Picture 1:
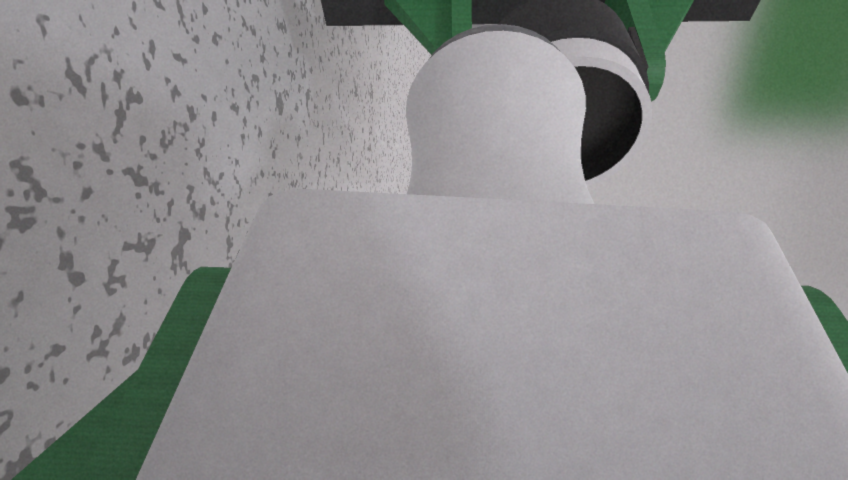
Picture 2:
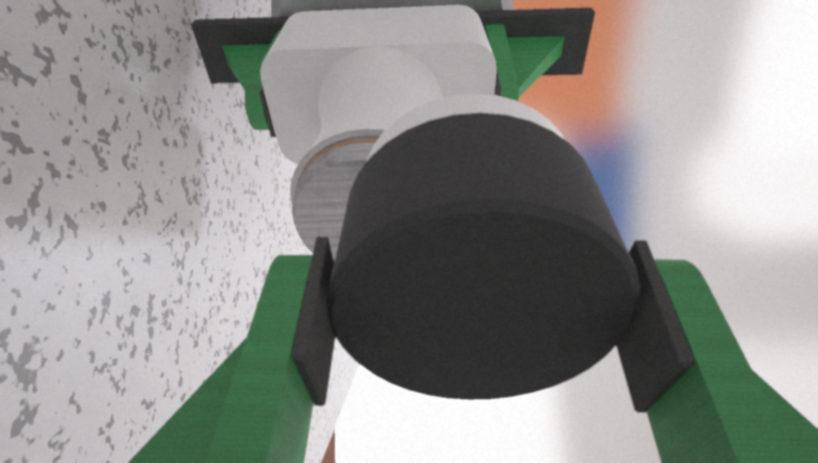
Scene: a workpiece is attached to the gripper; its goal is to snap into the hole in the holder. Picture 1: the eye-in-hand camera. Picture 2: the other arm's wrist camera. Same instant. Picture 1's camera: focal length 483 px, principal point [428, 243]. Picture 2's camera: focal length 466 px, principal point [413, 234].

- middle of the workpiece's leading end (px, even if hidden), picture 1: [493, 98]
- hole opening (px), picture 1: [567, 132]
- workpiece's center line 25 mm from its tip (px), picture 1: [494, 185]
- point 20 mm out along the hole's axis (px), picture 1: [583, 196]
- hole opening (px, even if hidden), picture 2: [466, 192]
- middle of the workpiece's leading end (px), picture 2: [371, 224]
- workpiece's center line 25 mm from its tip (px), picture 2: [377, 152]
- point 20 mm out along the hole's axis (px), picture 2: [460, 130]
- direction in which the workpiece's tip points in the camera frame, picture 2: [0.01, 0.67, -0.75]
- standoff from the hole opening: 4 mm
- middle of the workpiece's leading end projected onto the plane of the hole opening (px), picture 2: [369, 240]
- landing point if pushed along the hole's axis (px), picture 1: [492, 86]
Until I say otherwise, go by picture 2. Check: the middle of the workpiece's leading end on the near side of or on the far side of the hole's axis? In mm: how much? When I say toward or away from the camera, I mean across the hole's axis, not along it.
far side, 11 mm
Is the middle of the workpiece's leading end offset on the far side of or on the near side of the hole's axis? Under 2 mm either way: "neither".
far side
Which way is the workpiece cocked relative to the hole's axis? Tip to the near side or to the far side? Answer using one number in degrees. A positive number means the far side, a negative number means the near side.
0
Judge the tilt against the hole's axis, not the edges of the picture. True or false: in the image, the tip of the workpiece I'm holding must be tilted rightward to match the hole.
False
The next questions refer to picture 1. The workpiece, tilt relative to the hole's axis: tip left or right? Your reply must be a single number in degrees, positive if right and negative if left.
2
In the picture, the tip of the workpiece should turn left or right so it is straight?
left
